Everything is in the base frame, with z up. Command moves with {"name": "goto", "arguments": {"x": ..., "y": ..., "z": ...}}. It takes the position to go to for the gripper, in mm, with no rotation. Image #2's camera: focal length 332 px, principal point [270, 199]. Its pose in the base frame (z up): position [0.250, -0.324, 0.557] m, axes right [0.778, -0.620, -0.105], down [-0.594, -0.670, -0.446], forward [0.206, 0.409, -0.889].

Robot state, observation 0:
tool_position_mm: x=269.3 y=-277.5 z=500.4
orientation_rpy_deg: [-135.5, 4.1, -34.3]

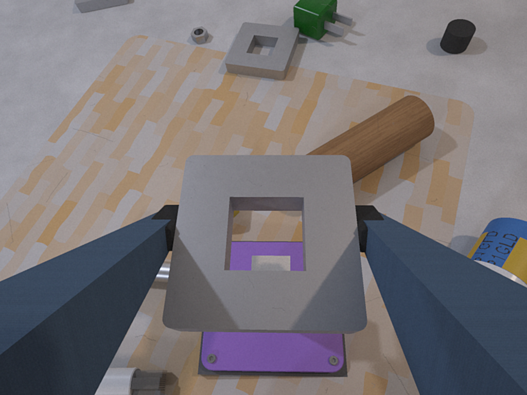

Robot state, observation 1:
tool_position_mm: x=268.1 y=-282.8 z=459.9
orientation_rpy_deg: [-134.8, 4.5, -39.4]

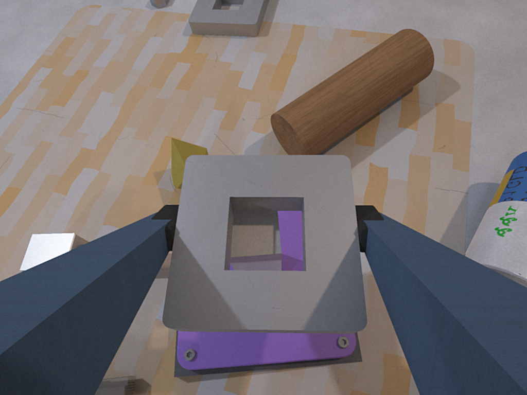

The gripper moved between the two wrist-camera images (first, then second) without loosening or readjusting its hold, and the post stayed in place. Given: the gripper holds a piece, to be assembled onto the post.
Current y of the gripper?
-282.8 mm
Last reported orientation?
[-134.8, 4.5, -39.4]
